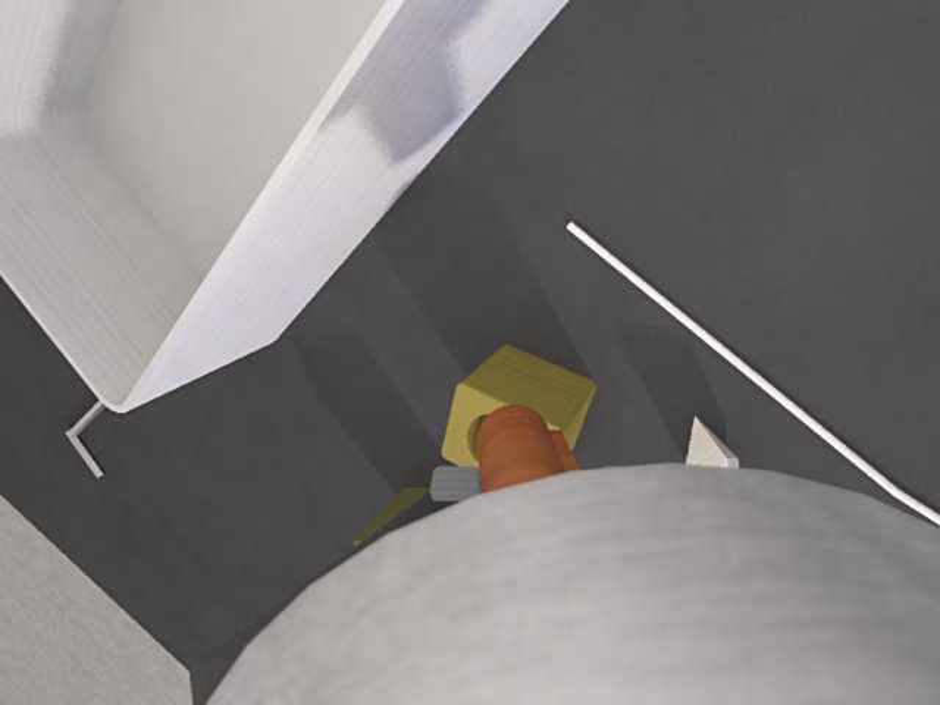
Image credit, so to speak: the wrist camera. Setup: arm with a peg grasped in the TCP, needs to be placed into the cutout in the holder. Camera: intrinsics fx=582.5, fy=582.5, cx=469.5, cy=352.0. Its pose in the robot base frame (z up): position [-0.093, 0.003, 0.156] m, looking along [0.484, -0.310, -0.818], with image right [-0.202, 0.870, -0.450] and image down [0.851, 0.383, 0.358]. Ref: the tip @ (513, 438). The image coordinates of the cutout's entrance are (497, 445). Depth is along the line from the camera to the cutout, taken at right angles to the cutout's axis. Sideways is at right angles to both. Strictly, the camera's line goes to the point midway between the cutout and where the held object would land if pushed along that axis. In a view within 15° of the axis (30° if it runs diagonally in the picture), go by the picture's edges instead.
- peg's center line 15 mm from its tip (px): (519, 463)
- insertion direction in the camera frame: [0.45, -0.36, 0.82]
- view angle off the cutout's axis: 39°
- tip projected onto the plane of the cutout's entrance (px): (538, 408)
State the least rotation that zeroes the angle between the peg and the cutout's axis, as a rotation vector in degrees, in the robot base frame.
[23, 18, 0]
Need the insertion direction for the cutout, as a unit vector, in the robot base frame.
[0.00, 0.00, -1.00]
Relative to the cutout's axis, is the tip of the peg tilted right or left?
left
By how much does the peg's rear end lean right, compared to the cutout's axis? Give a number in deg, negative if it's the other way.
15
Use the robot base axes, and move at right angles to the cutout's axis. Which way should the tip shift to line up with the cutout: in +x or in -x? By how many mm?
16.5 mm +x
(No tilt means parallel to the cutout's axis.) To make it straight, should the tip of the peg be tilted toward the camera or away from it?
The tip should be tilted 25° toward the camera.
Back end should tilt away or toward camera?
away
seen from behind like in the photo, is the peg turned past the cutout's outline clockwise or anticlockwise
anticlockwise
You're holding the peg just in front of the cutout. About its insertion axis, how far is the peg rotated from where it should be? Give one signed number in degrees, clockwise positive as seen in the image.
-16°
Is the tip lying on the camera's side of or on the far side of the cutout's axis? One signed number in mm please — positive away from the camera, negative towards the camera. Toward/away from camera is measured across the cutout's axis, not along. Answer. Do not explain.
-18.1
